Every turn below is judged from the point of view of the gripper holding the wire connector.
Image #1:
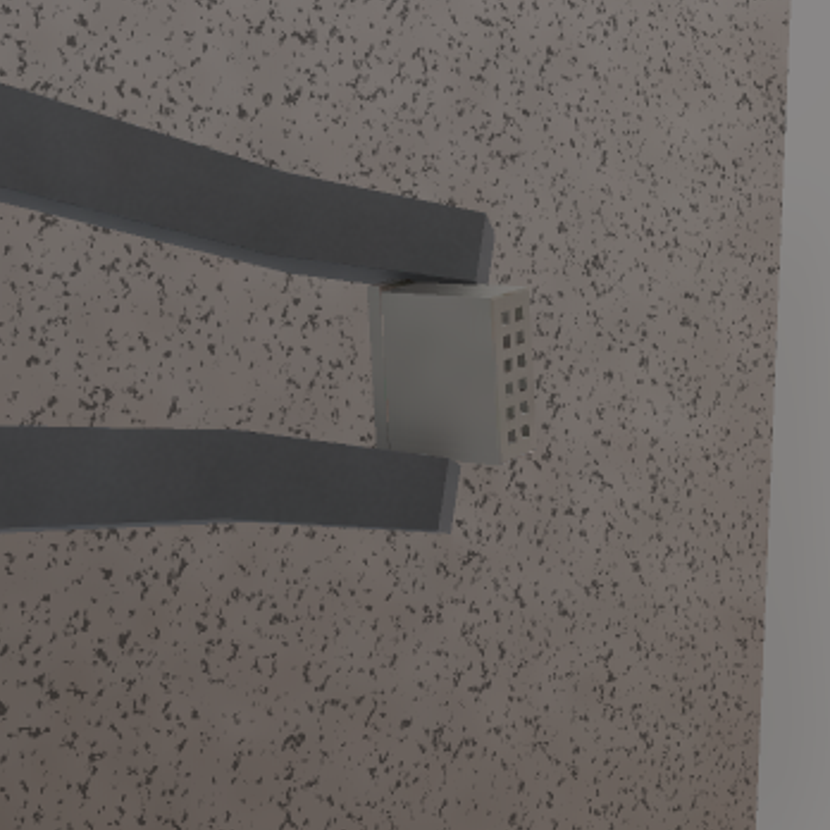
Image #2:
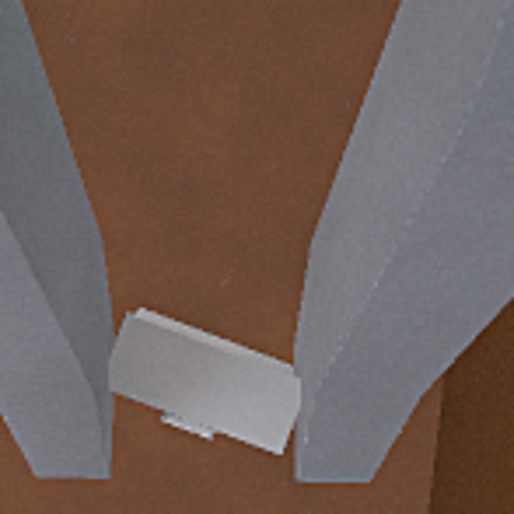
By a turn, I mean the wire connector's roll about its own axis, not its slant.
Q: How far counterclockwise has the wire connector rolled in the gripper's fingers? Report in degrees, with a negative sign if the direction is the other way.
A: -20
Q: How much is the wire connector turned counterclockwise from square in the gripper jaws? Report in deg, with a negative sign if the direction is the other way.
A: -20
